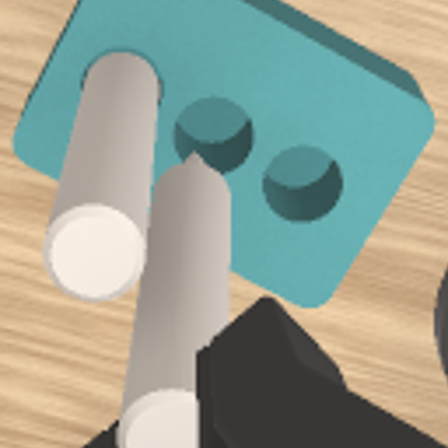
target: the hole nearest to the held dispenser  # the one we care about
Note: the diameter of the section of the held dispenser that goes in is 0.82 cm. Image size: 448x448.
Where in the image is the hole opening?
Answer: (213, 136)
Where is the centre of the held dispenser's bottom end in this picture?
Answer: (194, 157)
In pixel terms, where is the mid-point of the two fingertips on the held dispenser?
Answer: (194, 422)
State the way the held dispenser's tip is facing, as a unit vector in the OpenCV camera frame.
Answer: [0.02, -0.42, 0.91]
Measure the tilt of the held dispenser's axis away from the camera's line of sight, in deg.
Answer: 17°
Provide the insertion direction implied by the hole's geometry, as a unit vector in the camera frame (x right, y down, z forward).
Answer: [0.00, -0.40, 0.92]
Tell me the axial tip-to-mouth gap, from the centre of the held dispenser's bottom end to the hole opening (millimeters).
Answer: 0.2 mm
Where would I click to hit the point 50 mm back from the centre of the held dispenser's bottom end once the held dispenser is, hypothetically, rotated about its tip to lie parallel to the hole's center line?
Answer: (195, 267)
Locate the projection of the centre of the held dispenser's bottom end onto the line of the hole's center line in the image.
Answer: (213, 137)
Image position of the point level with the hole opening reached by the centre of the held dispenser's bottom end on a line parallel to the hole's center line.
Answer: (194, 157)
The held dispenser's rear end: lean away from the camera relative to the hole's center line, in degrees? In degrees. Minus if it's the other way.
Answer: 1
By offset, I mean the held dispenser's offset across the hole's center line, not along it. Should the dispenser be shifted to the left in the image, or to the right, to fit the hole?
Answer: It should be shifted to the right.
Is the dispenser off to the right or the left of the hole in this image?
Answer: The left
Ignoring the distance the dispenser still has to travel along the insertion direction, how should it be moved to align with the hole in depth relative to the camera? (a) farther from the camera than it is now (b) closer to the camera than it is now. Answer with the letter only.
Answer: b
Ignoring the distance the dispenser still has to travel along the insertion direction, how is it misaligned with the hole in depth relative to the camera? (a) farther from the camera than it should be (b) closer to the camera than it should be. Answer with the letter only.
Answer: a
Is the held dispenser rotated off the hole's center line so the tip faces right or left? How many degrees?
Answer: Right, 1°
